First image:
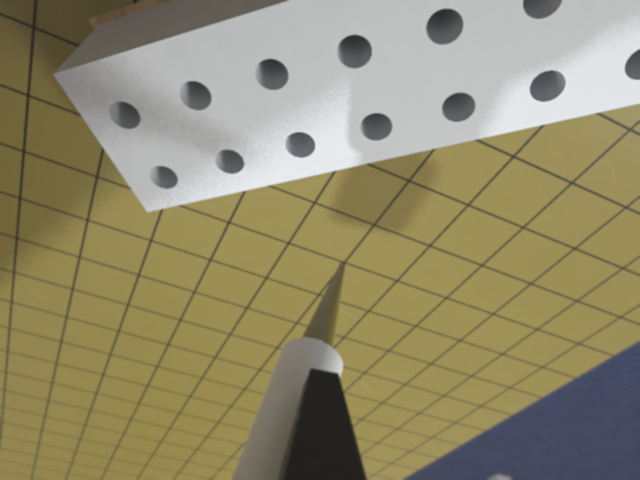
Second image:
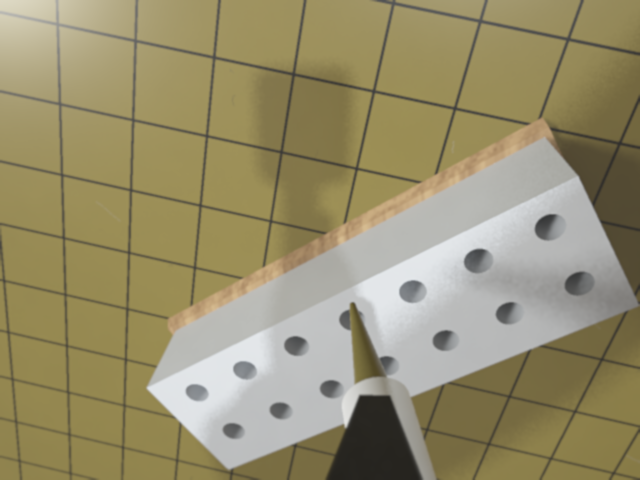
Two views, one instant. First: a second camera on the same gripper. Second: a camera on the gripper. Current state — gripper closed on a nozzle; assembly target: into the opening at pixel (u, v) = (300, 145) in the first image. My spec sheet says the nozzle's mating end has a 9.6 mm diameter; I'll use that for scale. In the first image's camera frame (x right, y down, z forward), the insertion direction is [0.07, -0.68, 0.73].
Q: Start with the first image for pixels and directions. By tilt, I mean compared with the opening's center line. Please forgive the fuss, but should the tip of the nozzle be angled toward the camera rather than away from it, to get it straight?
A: Yes

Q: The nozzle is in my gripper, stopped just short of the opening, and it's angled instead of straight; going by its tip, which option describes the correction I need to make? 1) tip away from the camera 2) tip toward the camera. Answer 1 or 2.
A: 2

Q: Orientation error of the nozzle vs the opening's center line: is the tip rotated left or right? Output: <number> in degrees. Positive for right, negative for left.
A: 10

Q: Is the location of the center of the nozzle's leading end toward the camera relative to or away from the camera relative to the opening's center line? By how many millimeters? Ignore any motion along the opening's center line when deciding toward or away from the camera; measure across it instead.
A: 20 mm away

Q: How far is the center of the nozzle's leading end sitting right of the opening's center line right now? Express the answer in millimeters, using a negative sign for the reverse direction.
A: 18

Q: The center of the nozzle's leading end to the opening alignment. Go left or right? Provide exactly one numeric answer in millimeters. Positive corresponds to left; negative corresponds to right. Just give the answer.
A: 18
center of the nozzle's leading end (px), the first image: (342, 264)
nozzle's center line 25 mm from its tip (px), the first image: (323, 323)
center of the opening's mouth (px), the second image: (412, 291)
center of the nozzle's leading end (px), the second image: (352, 304)
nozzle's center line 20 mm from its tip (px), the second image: (363, 350)
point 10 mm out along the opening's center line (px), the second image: (414, 308)
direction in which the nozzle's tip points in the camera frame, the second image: [-0.10, -0.50, 0.86]
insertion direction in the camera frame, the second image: [0.08, -0.48, 0.87]
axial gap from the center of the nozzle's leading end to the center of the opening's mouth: 33 mm
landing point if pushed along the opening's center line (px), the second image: (355, 249)
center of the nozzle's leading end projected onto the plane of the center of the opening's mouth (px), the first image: (346, 198)

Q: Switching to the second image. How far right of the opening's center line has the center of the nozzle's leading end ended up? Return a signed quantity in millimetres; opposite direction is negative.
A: -19

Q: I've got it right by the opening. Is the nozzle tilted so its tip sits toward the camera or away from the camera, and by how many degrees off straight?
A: Tip toward the camera, 3°
